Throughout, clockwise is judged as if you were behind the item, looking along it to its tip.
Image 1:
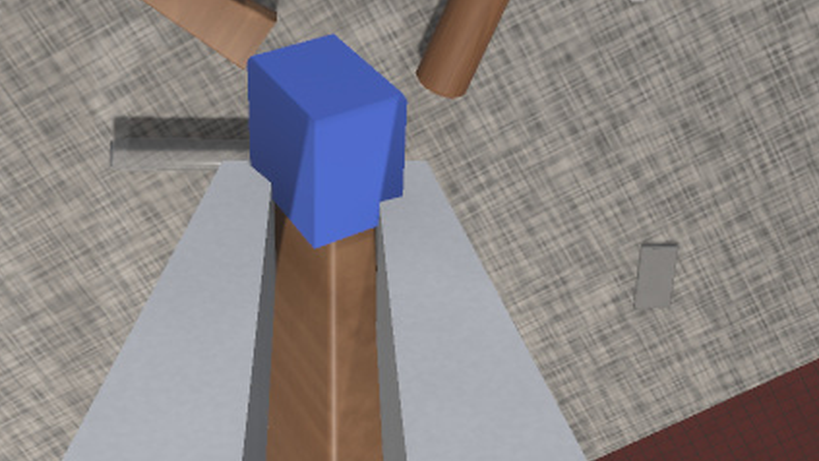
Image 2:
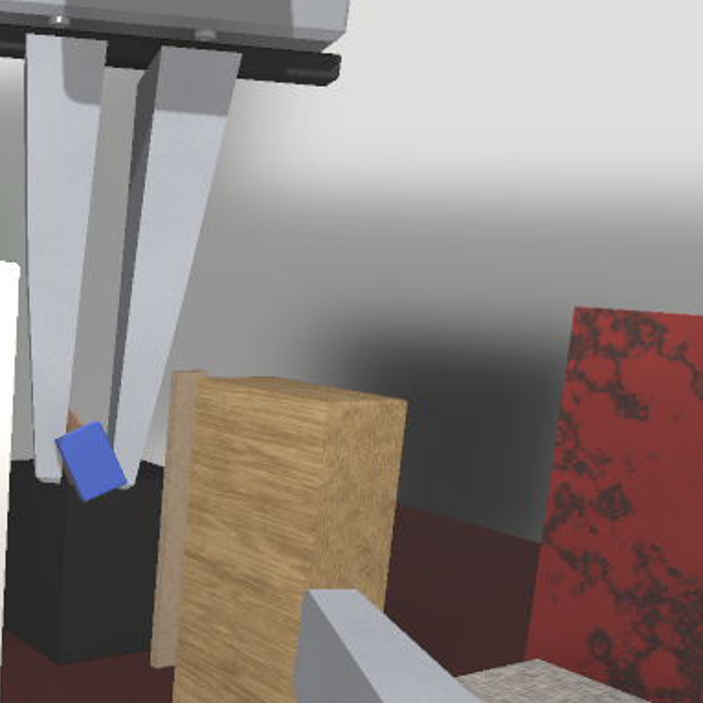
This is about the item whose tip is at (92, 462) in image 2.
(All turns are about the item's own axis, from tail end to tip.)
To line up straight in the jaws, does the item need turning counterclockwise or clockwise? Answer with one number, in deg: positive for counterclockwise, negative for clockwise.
+29
